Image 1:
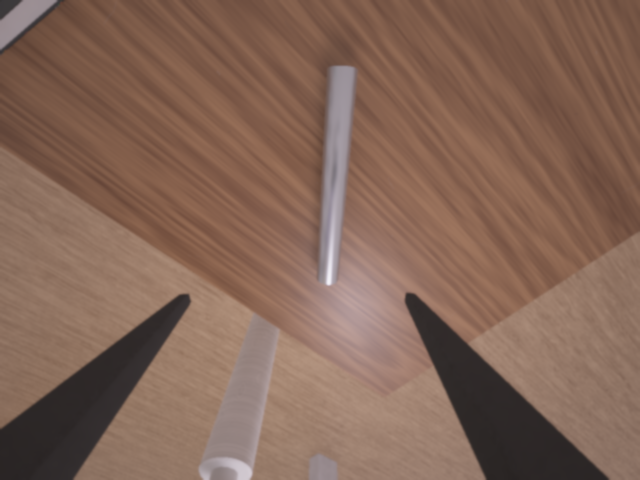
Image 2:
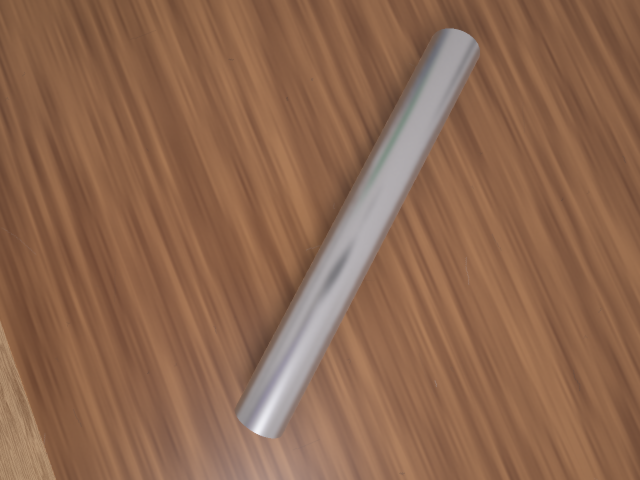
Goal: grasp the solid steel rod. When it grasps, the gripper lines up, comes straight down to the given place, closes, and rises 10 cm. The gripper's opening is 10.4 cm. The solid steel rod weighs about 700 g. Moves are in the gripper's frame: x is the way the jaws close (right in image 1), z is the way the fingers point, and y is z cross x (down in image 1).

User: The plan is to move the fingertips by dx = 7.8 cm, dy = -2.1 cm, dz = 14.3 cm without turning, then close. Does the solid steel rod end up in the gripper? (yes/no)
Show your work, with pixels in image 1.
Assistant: Open fingertips: (334, 189) and (440, 189)
Their height above the table: 0.5 cm
Way in: a finger hits the solid steel rod at (334, 196).
Answer: no

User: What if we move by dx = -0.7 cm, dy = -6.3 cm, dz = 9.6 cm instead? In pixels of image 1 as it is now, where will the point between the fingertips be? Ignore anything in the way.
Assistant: (295, 146)

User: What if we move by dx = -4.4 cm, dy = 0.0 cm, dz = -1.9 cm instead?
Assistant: (189, 325)
